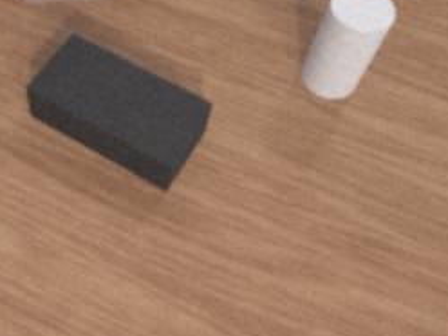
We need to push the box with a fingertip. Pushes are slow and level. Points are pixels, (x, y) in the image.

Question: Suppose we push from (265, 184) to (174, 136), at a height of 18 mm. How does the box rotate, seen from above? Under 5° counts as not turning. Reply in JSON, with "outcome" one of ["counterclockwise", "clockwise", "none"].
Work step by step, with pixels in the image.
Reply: In the image, it goes mostly left.
The center of mass is at (117, 110).
The push's line passes through the center of mass.
Pushing left, through the center of mass, slides it with almost no turn.
Answer: {"outcome": "none"}
